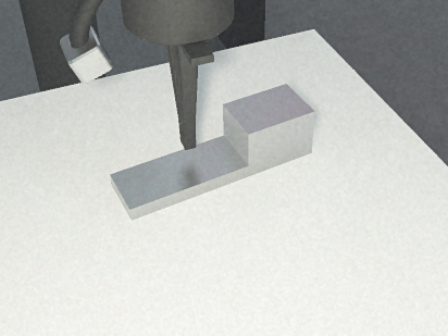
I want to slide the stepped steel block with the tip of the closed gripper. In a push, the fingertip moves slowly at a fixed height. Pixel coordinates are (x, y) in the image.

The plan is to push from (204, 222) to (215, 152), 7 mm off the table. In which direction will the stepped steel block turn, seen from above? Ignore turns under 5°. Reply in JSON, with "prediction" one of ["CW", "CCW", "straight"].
{"prediction": "CW"}

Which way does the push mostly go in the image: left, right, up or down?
up
